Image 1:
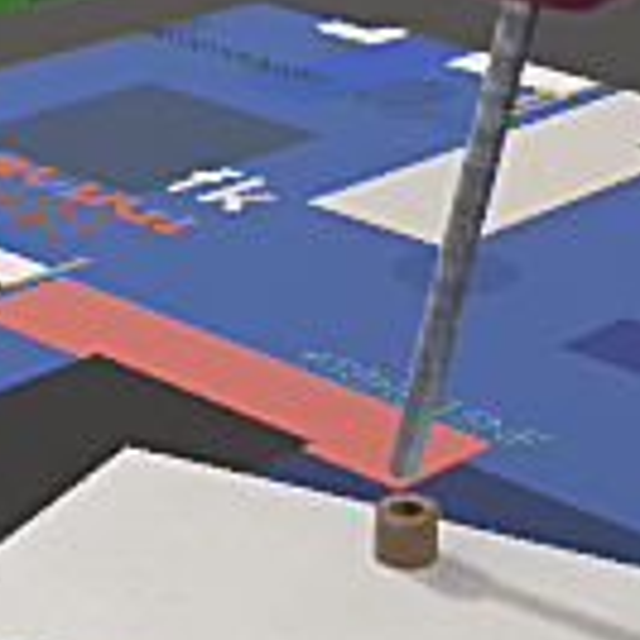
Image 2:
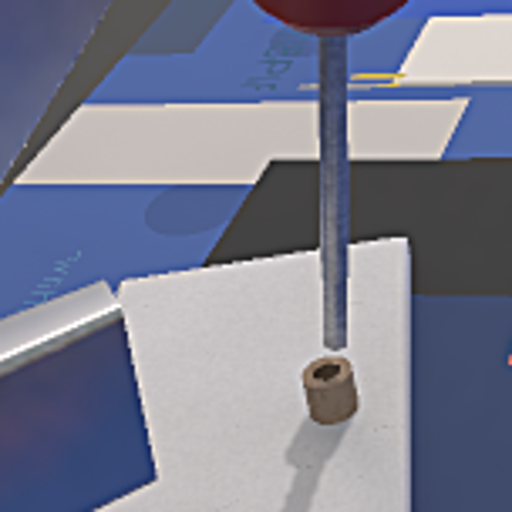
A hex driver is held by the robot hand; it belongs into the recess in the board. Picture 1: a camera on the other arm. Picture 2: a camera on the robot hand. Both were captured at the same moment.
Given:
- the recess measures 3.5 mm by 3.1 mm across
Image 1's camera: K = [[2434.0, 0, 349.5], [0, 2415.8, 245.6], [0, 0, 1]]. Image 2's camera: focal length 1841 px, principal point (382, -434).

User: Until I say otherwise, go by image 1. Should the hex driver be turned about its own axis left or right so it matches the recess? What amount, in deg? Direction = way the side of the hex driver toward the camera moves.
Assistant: Hard to tell from this view: somewhere between 18° left and 14° right. A closer look or another angle would help.
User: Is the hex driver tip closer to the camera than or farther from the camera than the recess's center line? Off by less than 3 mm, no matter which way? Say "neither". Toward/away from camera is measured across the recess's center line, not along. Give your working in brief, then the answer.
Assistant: Image 1: bottom at (401, 473), recess at (407, 508)
Image 2: bottom at (335, 343), recess at (326, 371)
Let g be the gap along the axis, d the offset away from image 1's camera, and s the offset to the right in image 1
s ≈ -0.7 mm
In image 1 it looks 3.2 mm out along the axis: 0.89 g + 0.46 d = 3.2
In image 2 it looks 1.7 mm across the axis (right is positive): 0.97 d + 0.23 s = 1.7
Solving: g = 2.6 mm, d = 1.9 mm
Final answer: neither
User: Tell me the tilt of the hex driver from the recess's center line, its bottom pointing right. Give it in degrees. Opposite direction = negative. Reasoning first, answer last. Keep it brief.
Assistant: Bottom at (401, 473)
30 mm back along its center line: (479, 170)
If it were straight, that would be at (412, 171)
The difference has a component of 67.4 px right
At about 11.22 px/mm, that's 67.4 / 11.22 = 6.0 mm
Its upper end leans asin(6.0 / 30) = 12° that way, so its bottom points left
Final answer: -12
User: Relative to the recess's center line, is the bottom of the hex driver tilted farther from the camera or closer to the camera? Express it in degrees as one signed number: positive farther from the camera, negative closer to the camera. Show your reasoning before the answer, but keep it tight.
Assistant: If it were straight, the hex driver would be seen about 64° from end-on
It's seen about 71° from end-on
Its upper end leans 71 - 64 = 7° farther from the camera, so its bottom points closer to the camera
Final answer: -7
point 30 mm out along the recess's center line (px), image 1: (418, 206)
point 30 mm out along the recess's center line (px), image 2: (277, 142)
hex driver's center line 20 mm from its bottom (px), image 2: (334, 204)
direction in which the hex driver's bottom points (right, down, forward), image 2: [0.00, 0.94, 0.33]
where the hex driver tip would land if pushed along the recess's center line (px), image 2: (339, 362)
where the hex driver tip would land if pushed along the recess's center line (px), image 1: (400, 499)
